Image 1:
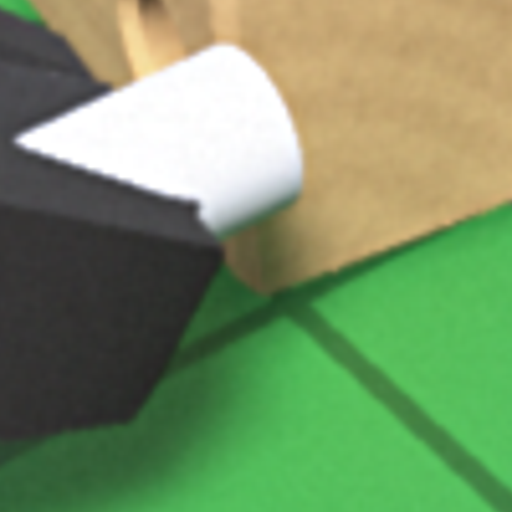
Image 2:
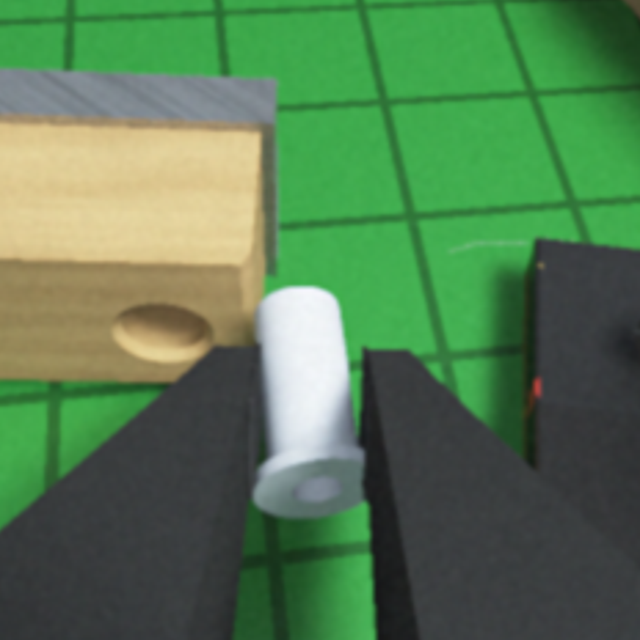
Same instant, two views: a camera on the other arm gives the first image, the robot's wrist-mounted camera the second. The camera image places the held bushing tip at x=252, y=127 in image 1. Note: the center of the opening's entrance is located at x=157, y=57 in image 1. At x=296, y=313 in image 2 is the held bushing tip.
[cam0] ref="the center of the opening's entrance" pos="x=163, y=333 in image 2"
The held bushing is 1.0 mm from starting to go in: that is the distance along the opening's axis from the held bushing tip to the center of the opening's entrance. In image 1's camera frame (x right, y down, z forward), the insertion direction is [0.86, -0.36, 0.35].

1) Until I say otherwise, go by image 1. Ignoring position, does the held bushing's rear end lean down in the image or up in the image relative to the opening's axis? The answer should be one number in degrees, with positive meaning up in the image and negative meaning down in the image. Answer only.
-5

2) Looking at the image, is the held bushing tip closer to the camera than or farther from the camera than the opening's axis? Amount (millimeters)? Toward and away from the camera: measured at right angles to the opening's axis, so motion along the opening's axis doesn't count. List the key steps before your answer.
Image 1: tip at x=252, y=127, opening at x=157, y=57
Image 2: tip at x=296, y=313, opening at x=163, y=333
Let g be the gap along the axis, d the offset away from image 1's camera, and s the offset downward in image 1
s ≈ 7.7 mm
In image 1 it looks -5.0 mm out along the axis: 0.96 g + 0.28 d - 0.01 s = -5.0
In image 2 it looks 19.7 mm across the axis (right is positive): -0.65 d + 0.76 s = 19.7
Solving: g = 1.1 mm, d = -21.3 mm
Answer: 21.3 mm closer

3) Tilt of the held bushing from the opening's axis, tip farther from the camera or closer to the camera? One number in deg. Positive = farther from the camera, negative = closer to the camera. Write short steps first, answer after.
Tip at x=252, y=127
10 mm back along its center line: x=139, y=181
If it were straight, that would be at x=130, y=172
The difference has a component of 3.5 px closer to the camera
At about 3.49 px/mm, that's 3.5 / 3.49 = 1.0 mm
Its rear end leans asin(1.0 / 10) = 6° that way, so its tip points farther from the camera
Answer: 6
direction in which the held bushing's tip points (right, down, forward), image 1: [0.79, -0.44, 0.43]
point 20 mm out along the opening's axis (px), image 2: x=148, y=443
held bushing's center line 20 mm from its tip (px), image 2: x=310, y=424
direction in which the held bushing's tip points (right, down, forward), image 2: [-0.16, -0.77, 0.62]
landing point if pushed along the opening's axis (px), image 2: x=296, y=308
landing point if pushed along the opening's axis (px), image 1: x=264, y=123
